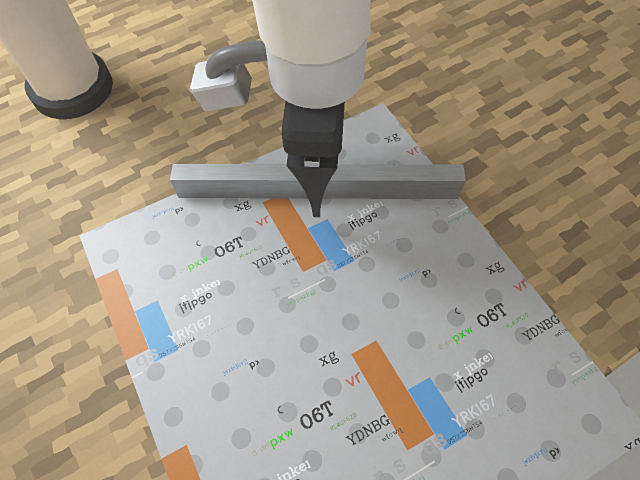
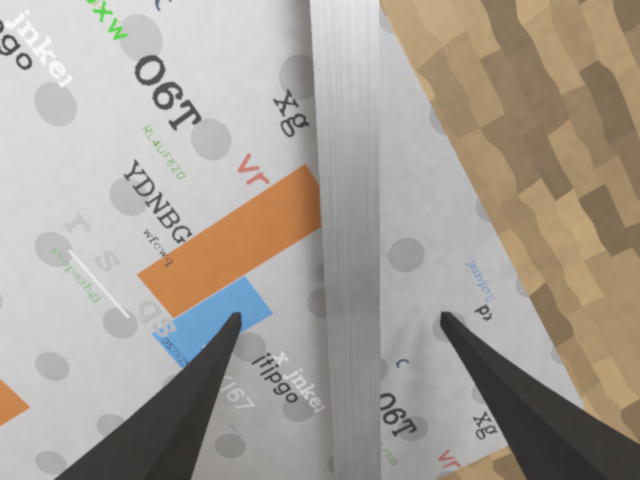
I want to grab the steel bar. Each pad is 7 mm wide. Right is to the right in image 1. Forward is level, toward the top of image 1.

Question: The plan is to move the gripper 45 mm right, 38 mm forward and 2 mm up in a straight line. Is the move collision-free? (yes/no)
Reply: no
